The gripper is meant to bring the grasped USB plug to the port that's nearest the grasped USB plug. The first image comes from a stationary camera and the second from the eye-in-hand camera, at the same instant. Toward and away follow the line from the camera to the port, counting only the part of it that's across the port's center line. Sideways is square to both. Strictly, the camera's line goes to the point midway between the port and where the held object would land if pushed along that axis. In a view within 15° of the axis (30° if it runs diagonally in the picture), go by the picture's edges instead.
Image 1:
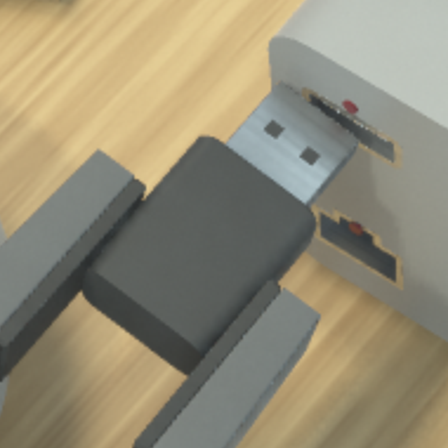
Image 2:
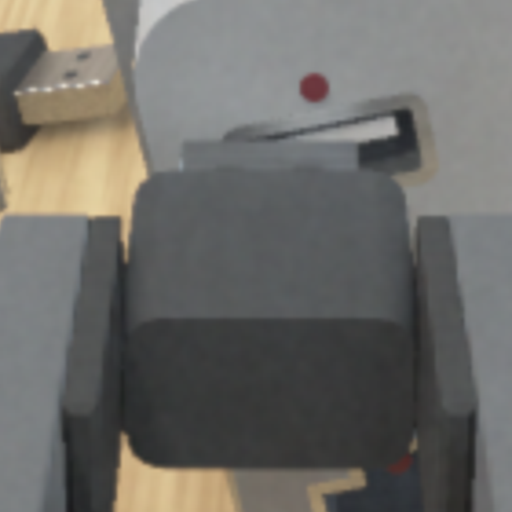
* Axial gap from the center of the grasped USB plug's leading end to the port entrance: 1.2 mm
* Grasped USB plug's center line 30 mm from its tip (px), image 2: (269,365)
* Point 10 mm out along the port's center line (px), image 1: (302,189)

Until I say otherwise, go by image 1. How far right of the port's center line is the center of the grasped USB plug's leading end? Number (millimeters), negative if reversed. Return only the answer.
-4.0

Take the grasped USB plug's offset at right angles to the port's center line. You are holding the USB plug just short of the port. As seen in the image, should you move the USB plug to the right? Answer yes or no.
Yes
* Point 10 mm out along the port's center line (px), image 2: (334,217)
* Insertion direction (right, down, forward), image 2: [-0.01, -0.47, 0.88]
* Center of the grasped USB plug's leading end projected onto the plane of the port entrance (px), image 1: (323,109)

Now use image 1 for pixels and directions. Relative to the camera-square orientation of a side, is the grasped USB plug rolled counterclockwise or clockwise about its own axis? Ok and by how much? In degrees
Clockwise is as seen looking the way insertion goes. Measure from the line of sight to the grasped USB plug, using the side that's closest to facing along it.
Counterclockwise, 9°
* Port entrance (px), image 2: (329,155)
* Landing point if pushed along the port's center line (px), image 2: (269,163)
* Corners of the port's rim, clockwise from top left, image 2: (234,142), (411,106), (424,169), (249,204)
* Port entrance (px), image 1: (352,128)
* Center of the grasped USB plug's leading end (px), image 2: (269,170)

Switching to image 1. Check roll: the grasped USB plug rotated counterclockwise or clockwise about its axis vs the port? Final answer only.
Clockwise

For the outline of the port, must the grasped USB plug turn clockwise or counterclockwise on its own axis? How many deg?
Counterclockwise, 12°

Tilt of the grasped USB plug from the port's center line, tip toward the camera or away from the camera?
Away

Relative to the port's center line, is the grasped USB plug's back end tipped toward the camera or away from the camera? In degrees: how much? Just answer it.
Toward, 2°
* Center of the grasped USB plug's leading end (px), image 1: (317,116)
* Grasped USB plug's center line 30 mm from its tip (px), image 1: (161,299)
